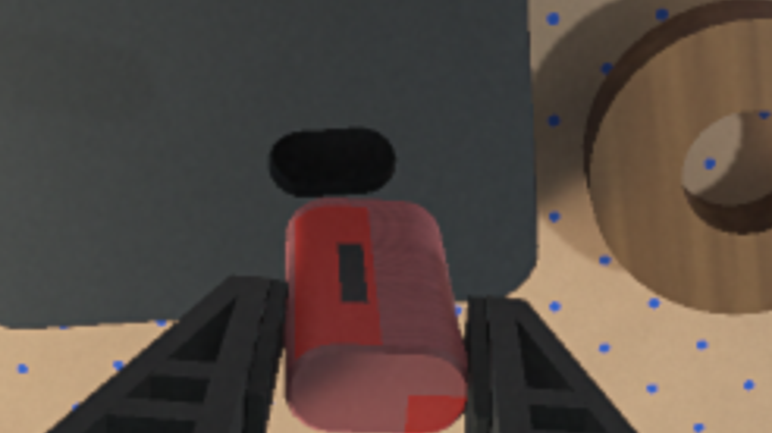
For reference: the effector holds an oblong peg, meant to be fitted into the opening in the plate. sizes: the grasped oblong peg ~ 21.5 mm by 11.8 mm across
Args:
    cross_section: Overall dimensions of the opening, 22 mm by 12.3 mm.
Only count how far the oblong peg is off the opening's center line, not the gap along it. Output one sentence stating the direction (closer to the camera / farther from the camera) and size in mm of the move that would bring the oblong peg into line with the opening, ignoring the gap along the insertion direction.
Move it 8.0 mm farther from the camera.

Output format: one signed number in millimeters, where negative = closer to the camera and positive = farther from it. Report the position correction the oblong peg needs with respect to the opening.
8.0

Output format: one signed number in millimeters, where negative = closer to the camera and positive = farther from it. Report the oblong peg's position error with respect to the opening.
-8.0

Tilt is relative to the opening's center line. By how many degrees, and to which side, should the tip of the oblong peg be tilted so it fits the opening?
5° to the right

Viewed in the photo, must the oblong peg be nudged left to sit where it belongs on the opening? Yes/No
Yes

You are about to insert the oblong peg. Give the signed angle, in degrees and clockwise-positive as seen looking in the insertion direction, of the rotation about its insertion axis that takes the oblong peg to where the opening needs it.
-9°

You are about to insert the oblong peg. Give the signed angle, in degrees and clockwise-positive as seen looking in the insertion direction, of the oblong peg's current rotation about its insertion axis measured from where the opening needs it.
+9°

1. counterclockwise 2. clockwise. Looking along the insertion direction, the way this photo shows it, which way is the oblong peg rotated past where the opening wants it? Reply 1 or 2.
2
